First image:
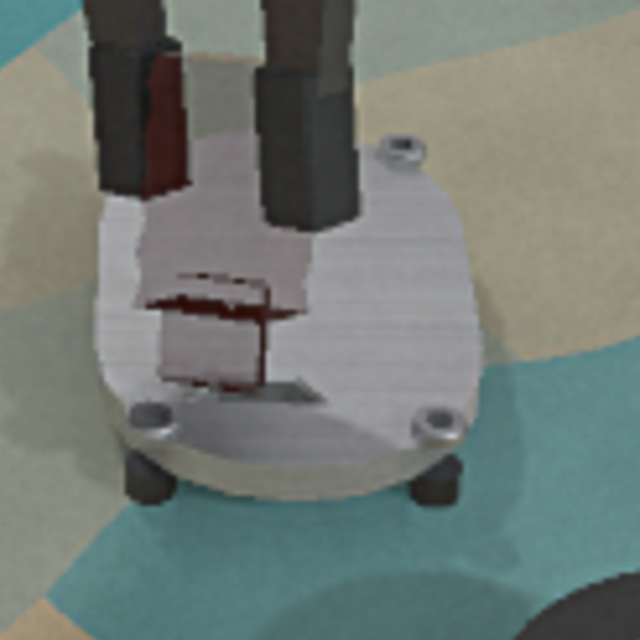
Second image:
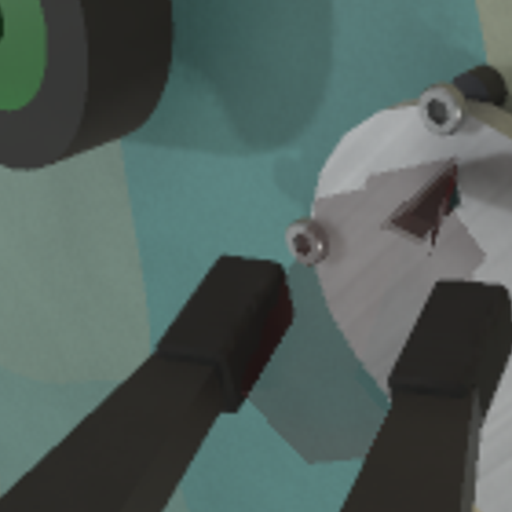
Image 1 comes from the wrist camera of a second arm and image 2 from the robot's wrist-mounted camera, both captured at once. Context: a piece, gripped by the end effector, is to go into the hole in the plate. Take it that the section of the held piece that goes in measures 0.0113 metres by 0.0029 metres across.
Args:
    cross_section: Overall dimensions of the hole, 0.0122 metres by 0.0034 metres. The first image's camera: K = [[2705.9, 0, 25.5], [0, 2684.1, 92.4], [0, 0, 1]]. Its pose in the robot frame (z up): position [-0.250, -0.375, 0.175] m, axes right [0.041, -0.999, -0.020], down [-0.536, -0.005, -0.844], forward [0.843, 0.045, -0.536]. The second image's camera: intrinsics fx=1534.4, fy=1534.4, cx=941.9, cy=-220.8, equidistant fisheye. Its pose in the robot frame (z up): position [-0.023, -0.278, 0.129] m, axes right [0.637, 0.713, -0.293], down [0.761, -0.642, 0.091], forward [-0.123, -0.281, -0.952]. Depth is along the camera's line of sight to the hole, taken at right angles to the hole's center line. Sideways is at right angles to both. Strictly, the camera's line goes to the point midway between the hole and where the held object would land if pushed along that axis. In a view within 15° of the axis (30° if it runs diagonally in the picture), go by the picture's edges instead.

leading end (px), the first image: (215, 386)
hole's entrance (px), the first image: (257, 389)
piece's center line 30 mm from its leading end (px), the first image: (238, 79)
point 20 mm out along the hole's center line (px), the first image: (262, 223)
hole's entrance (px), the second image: (427, 209)
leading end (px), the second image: (420, 175)
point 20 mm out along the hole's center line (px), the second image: (306, 277)
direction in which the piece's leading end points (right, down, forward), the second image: [0.00, -0.48, 0.88]
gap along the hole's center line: 2.5 mm
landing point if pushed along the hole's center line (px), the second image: (434, 167)
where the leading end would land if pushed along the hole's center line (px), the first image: (214, 406)
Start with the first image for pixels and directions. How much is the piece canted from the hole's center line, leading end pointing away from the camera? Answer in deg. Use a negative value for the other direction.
-28
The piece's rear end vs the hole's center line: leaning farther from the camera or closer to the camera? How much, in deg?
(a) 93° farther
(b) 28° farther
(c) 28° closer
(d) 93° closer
b
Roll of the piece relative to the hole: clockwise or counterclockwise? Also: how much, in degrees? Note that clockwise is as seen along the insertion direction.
clockwise, 27°
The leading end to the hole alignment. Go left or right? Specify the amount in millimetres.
right, 4.1 mm
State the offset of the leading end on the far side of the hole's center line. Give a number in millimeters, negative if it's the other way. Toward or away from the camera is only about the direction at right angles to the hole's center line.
-2.9
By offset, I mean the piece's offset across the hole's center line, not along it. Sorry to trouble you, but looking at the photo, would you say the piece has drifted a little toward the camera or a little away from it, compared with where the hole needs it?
toward
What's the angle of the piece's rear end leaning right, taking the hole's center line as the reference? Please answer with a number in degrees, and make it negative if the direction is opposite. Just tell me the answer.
3
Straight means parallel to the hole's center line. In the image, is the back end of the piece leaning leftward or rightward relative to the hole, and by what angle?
Rightward, 3°
